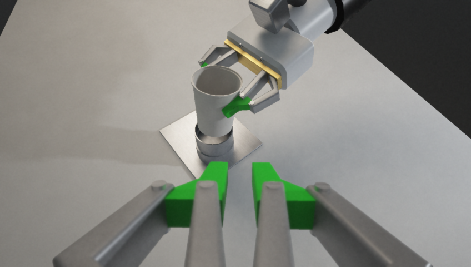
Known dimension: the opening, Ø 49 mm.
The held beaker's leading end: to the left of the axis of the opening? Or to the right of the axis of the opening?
right
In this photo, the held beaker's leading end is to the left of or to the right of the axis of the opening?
right
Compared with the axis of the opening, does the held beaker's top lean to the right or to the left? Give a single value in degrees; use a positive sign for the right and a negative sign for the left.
6
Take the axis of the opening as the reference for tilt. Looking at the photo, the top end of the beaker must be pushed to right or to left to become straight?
left
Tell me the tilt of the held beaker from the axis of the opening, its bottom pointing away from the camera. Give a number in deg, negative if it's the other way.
-6
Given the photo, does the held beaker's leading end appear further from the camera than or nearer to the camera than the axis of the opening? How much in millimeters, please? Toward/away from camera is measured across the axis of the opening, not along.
1.0 mm further
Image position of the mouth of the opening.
[213, 128]
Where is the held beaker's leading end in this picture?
[215, 124]
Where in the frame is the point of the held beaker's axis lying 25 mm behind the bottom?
[215, 109]
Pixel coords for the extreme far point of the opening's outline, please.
[212, 114]
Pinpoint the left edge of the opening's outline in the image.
[194, 130]
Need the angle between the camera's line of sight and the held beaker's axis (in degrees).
44
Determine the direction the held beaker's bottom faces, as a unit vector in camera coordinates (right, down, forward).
[-0.11, 0.66, 0.74]
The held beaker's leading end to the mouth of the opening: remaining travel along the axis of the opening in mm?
8.1 mm
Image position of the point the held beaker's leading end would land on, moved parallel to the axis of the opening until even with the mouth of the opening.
[215, 127]
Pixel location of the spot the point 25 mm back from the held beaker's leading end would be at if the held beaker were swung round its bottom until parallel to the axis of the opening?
[213, 111]
